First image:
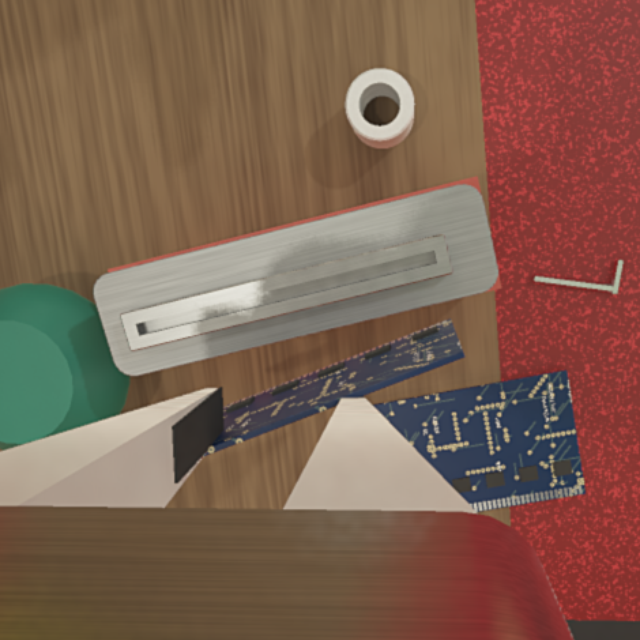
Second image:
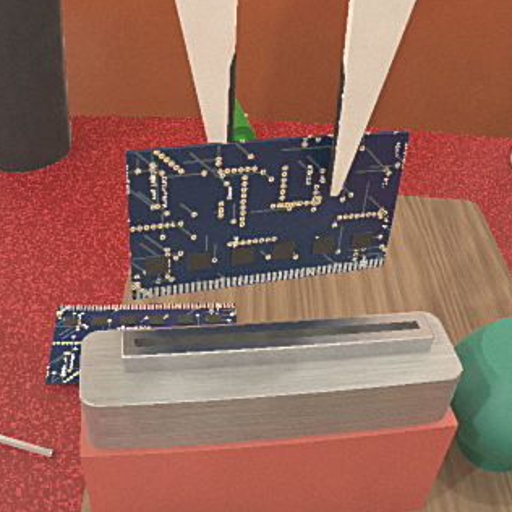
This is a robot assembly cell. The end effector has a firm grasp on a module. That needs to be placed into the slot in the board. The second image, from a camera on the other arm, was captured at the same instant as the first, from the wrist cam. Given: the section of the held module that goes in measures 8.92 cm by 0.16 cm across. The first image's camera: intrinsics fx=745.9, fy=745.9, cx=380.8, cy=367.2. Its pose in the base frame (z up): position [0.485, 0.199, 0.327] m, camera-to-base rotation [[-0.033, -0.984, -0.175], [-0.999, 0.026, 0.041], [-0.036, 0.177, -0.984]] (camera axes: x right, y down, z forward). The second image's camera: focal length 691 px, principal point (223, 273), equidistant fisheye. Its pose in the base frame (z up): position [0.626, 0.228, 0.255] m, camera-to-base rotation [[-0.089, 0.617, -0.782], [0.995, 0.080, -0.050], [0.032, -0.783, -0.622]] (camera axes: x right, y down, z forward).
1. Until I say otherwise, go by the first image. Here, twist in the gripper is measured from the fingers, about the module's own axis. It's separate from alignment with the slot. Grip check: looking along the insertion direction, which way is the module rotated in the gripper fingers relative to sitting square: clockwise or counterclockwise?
Counterclockwise
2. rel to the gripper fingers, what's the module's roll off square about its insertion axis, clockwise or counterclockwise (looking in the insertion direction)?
counterclockwise
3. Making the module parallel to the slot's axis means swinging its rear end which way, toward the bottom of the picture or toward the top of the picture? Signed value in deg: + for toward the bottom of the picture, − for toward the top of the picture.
-1
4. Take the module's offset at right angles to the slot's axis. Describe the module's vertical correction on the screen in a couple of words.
Move it up
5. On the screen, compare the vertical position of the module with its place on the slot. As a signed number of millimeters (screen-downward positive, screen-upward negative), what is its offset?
+24.1 mm
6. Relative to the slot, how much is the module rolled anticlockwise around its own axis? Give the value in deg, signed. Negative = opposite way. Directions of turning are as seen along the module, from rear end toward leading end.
8
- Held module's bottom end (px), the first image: (311, 375)
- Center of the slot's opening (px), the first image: (284, 294)
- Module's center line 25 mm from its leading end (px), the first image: (298, 394)
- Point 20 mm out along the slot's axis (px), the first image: (271, 299)
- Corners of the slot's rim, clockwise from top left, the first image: (135, 323), (433, 250), (436, 263), (139, 335)
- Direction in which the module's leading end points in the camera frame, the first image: [0.04, -0.20, 0.98]
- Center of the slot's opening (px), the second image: (282, 334)
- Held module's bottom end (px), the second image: (263, 281)
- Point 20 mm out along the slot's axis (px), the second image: (288, 284)
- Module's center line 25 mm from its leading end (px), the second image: (269, 218)
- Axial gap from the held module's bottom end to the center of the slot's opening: 0.9 mm
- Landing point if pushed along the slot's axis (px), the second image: (263, 283)
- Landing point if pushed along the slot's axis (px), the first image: (311, 374)
